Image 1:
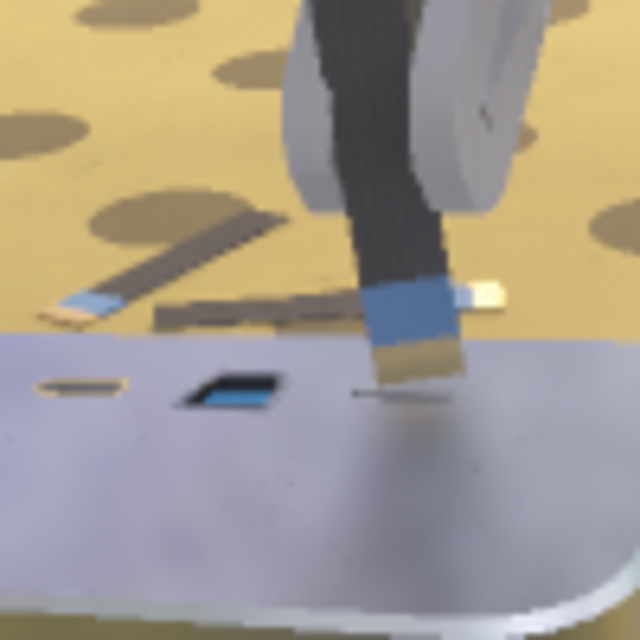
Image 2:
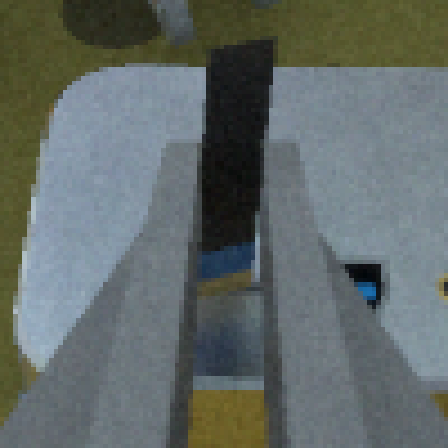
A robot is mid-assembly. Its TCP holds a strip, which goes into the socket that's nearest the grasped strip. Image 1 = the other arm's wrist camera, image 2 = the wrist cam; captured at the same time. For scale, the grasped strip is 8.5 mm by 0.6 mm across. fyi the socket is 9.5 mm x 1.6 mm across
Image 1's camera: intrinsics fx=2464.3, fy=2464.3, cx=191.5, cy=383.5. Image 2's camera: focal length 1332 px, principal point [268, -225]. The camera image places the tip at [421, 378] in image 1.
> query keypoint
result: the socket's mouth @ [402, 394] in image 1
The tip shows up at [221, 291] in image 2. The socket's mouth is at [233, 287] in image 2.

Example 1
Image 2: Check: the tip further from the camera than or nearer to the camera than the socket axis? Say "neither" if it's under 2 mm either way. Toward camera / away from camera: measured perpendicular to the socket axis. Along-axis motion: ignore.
neither
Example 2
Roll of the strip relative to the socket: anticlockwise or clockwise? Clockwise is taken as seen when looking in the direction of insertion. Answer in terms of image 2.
anticlockwise
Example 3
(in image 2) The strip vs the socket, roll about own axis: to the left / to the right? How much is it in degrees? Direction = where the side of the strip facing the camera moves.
18° right
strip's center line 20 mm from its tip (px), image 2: [229, 199]
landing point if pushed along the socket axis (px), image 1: [423, 388]
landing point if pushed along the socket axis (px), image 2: [221, 296]
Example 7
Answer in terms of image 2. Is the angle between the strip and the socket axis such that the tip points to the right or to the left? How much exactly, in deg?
3° left
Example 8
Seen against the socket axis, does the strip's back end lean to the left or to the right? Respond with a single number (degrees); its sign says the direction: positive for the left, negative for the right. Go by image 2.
-3
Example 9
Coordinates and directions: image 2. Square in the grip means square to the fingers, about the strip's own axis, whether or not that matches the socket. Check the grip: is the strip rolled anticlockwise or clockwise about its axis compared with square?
anticlockwise
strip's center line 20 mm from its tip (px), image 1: [387, 179]
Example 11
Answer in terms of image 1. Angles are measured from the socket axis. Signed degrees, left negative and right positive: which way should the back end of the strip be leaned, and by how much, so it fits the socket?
+3°
